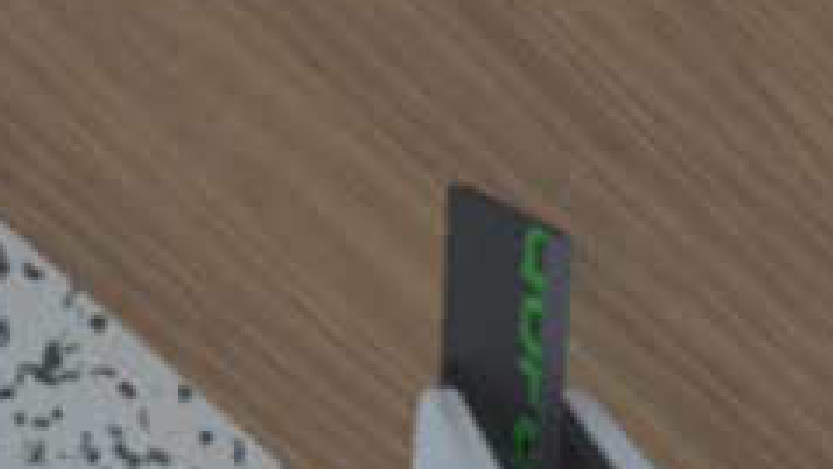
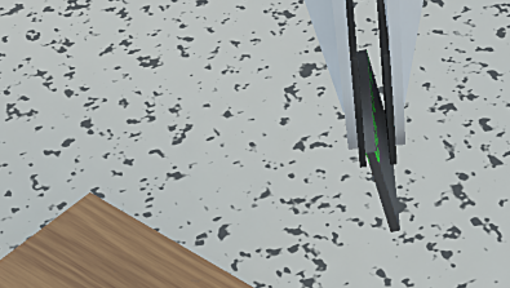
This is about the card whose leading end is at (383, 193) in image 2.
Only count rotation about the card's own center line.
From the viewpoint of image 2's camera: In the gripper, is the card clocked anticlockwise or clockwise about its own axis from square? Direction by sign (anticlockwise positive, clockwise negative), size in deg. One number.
9
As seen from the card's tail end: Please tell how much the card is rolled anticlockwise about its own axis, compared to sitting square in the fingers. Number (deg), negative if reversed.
-9
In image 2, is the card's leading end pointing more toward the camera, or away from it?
Toward
